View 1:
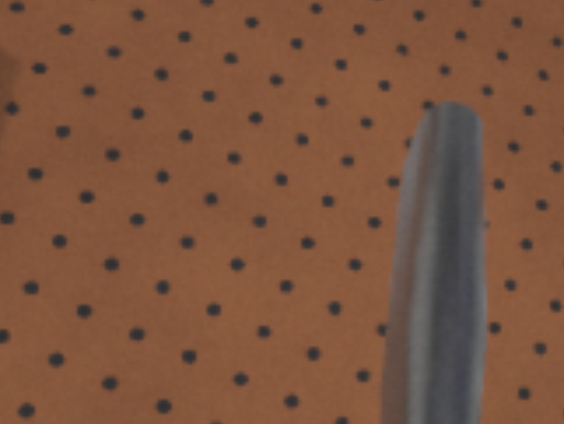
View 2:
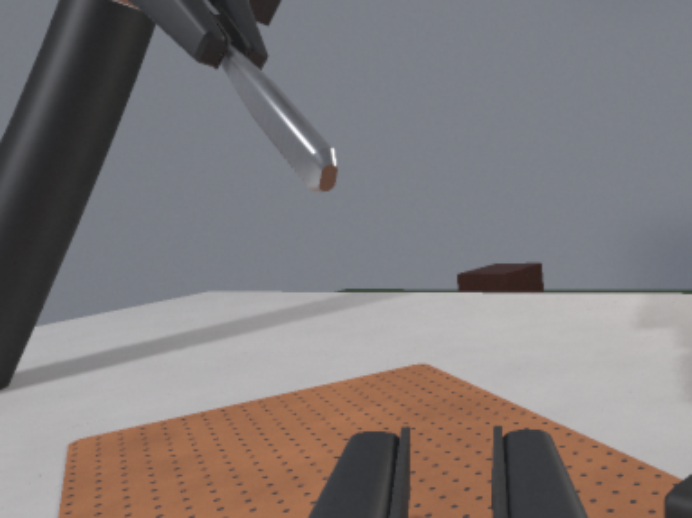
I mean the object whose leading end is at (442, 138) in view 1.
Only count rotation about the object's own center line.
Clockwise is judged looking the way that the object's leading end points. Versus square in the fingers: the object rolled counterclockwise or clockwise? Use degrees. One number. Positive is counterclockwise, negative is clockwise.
-18
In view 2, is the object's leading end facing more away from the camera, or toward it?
toward
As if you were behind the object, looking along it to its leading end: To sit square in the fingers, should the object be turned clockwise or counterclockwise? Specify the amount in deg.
18° counterclockwise
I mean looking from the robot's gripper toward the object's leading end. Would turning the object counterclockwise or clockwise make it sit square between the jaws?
counterclockwise
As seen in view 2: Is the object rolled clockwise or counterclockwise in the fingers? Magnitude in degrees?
18° counterclockwise
